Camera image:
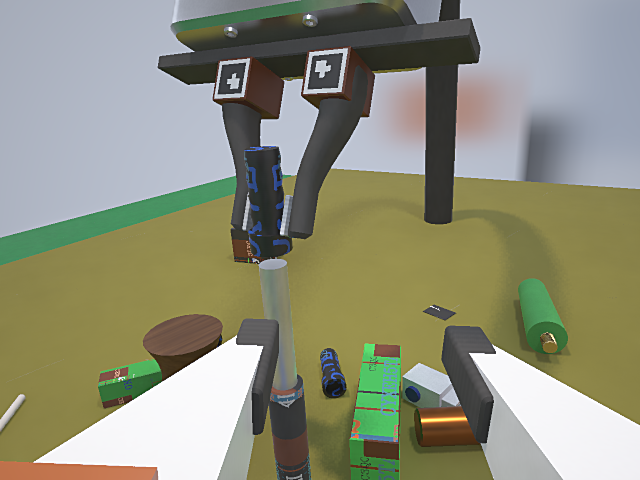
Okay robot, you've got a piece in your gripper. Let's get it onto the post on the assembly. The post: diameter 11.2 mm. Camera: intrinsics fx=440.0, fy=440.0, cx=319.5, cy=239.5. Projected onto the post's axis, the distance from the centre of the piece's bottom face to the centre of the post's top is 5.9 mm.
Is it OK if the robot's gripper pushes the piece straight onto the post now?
Yes. It's lined up and straight, so guide it straight on.
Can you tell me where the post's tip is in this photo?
(272, 264)
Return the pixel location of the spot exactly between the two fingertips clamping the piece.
(269, 234)
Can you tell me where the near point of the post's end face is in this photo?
(273, 269)
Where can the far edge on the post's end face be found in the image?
(272, 258)
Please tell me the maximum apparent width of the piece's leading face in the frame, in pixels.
42
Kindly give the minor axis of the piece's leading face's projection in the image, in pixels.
14
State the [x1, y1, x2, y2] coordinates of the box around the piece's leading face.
[250, 242, 292, 257]
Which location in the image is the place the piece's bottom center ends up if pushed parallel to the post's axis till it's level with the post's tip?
(273, 264)
